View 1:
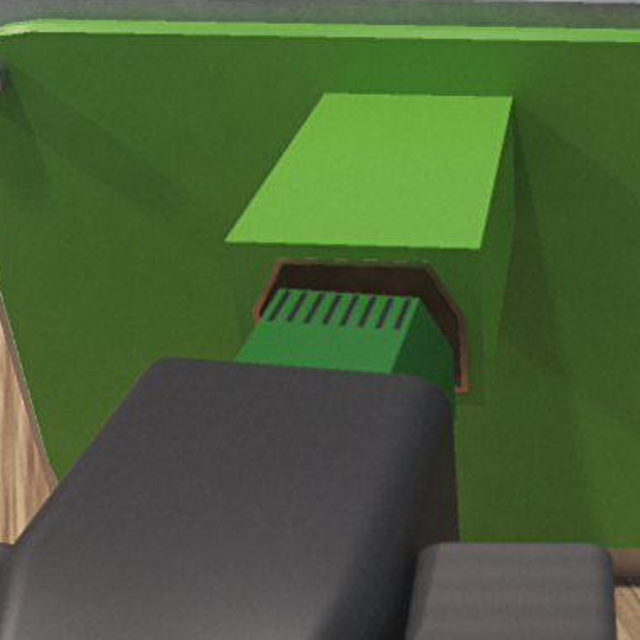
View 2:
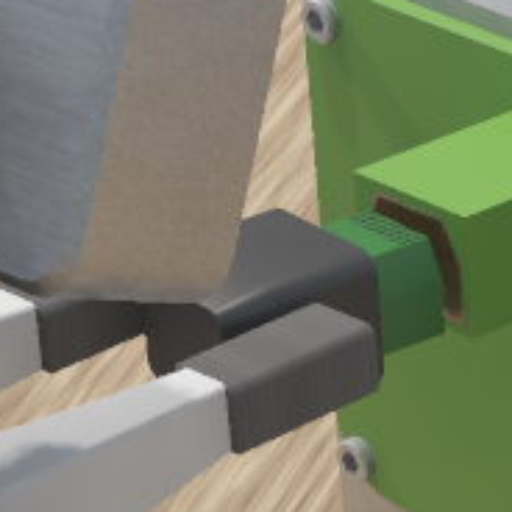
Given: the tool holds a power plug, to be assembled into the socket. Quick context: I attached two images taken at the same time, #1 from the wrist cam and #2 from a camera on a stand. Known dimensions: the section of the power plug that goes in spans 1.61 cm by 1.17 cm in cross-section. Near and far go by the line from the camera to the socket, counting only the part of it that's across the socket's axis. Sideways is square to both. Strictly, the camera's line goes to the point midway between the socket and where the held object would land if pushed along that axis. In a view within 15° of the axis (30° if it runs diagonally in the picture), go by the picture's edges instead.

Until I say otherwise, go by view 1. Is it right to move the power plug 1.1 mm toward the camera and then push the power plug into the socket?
Not yet. Swing the power plug's tail end 3° right, pivoting on its tip. Then make that move, and push it straight in.
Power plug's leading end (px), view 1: (356, 351)
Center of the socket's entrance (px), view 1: (359, 326)
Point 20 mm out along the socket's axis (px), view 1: (276, 546)
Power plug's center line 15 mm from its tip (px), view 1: (283, 509)
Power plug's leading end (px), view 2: (403, 267)
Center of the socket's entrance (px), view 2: (412, 255)
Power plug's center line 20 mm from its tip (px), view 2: (267, 315)
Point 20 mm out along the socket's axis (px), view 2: (283, 306)
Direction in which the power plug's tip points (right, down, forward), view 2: [0.72, -0.32, 0.61]
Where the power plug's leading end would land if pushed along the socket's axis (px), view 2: (413, 263)
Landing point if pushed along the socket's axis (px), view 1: (361, 337)

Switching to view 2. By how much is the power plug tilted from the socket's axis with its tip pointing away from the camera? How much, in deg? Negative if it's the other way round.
-2

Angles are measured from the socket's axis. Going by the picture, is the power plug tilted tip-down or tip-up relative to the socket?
tip-down

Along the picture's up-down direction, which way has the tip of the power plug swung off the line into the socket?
Downward
